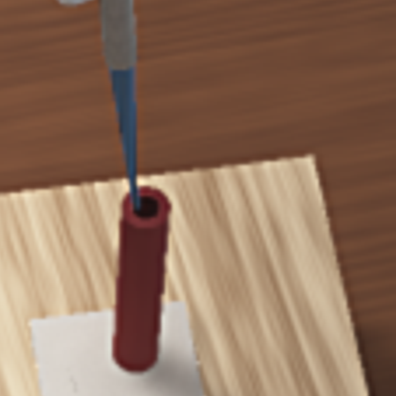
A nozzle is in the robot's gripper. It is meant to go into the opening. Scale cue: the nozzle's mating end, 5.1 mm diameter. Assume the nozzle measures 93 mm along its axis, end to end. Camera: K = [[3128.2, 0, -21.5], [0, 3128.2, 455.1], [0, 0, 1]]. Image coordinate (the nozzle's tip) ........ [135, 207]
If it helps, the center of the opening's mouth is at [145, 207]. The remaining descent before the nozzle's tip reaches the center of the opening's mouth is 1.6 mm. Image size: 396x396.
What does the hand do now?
Tilt the nozzle's rear end 6° to the right and 3° toward the viewer, pivoting on its lower end. Move the nozzle 2.1 mm to the right and 1.3 mm away from the viewer. Then push it straight in.
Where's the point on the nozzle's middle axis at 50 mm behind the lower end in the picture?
[120, 49]
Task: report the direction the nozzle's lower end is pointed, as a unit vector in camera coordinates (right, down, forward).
[0.10, 0.53, 0.84]
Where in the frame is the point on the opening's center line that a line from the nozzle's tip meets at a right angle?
[146, 202]
